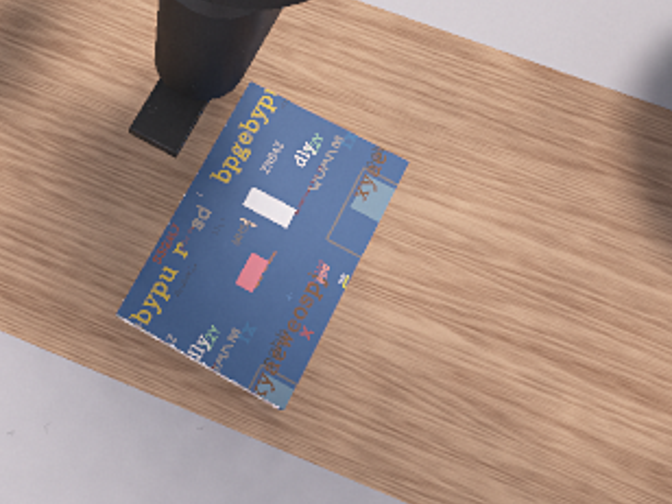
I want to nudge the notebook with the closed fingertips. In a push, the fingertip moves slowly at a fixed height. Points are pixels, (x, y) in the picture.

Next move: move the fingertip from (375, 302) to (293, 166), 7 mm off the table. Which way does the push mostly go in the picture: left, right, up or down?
up

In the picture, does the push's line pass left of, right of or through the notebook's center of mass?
Right of it

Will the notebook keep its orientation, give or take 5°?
No.
